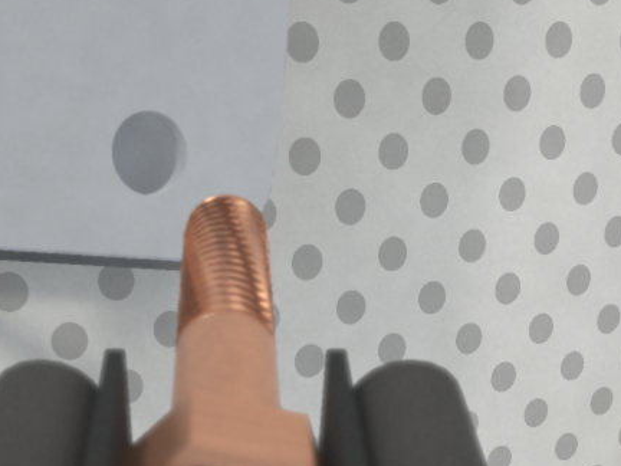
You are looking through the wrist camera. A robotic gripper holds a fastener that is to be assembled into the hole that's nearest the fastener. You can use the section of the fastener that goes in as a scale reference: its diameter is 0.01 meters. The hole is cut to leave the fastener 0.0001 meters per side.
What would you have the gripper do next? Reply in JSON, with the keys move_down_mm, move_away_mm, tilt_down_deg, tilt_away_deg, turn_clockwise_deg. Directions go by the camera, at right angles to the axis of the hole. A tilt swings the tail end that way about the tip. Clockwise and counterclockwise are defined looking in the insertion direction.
{"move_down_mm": -9.1, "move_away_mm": -3.6, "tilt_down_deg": -22, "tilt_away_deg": 22, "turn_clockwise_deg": 0}

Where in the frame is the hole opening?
[150, 153]

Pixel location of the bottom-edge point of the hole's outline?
[150, 195]

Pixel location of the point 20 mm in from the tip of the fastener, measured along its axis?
[225, 318]

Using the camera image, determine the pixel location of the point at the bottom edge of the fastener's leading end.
[225, 270]

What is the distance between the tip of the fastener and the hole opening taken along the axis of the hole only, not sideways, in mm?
16.9

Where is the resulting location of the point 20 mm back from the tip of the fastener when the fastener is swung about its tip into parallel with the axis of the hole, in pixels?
[303, 241]

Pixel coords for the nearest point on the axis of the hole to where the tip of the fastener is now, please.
[197, 149]

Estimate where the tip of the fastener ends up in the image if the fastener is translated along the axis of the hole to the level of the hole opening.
[176, 227]
